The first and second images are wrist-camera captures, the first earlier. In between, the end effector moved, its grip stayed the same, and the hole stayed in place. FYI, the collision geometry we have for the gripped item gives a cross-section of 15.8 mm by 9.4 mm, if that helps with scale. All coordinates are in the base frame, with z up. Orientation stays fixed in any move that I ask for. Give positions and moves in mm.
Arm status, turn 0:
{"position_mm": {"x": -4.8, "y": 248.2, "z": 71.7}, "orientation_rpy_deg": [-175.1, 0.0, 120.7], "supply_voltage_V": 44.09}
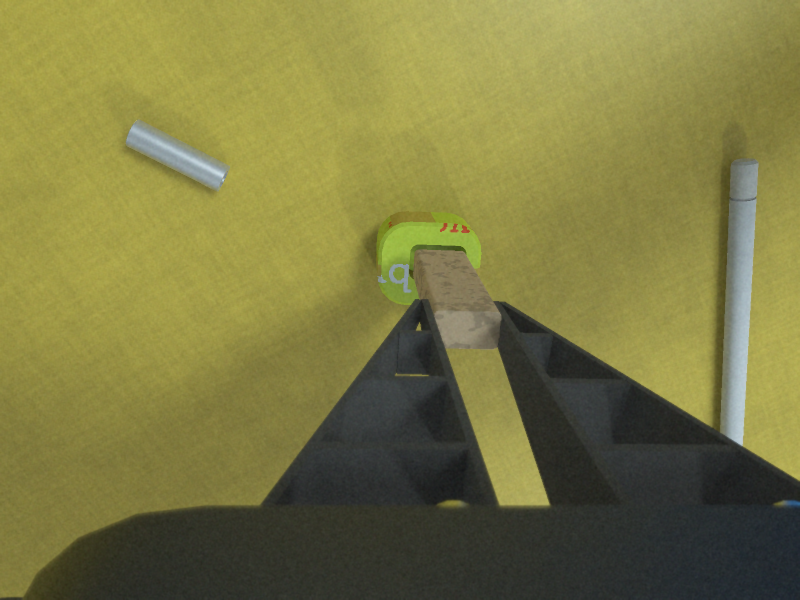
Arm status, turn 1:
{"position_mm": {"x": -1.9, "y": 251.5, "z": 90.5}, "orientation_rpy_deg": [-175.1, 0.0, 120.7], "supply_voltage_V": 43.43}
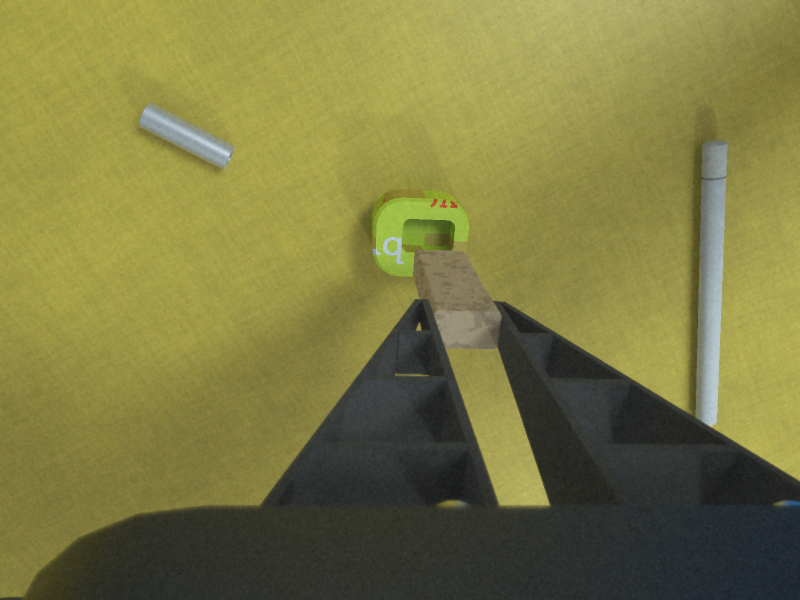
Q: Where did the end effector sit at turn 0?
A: {"x": -4.8, "y": 248.2, "z": 71.7}

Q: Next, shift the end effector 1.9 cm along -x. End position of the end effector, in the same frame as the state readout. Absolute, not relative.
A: {"x": -20.9, "y": 251.5, "z": 90.5}
